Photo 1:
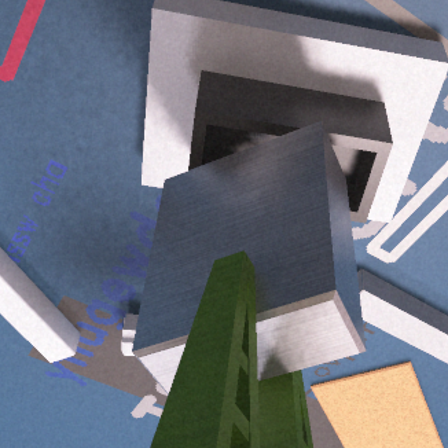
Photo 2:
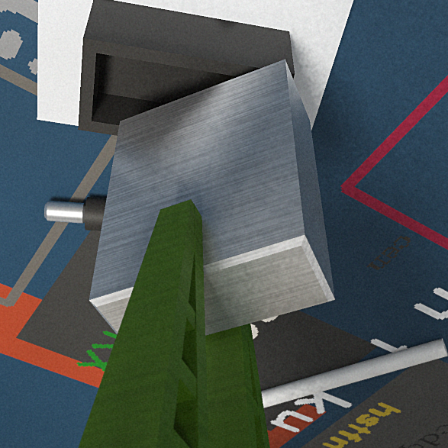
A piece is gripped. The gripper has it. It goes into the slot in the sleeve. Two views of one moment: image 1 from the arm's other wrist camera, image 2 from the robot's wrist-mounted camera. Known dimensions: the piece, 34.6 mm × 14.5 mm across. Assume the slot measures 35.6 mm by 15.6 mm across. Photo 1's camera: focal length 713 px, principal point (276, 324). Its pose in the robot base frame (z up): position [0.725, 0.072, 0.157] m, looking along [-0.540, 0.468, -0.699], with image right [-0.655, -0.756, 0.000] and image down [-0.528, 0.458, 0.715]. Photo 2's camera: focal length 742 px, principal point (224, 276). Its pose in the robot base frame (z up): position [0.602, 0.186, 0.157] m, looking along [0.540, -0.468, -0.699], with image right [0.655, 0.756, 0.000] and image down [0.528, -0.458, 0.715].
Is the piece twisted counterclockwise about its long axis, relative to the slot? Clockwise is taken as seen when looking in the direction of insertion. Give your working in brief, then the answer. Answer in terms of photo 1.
Across its leading end, its midline runs from (185, 202) to (329, 149)
Matched to the slot, that would run from (176, 164) to (332, 188)
So it's rolled about 34° counterclockwise
So: Yes

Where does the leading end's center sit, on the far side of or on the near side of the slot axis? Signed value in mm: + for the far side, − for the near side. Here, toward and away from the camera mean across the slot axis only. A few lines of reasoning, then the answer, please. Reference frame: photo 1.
Photo 1: leading end at (255, 176), slot at (286, 170)
Photo 2: leading end at (214, 118), slot at (183, 102)
Let g be the gap along the axis, d the offset away from photo 1's camera, and s the offset to the right in photo 1
s ≈ -6.4 mm
In photo 1 it looks 1.1 mm out along the axis: 0.55 g + 0.83 d + 0.03 s = 1.1
In photo 2 it looks 2.5 mm out along the axis: 0.54 g - 0.84 d + 0.07 s = 2.5
Solving: g = 3.9 mm, d = -1.0 mm
So: -1.0
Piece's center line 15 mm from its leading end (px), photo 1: (253, 221)
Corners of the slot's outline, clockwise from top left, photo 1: (206, 124), (377, 152), (357, 212), (198, 187)
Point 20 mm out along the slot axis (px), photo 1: (287, 229)
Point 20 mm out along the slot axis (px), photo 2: (178, 163)
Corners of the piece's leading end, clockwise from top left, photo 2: (126, 120), (281, 62), (303, 115), (155, 167)
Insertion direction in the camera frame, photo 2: [0.00, -0.72, 0.70]
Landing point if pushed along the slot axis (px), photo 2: (215, 107)
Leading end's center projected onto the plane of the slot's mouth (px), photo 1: (255, 166)
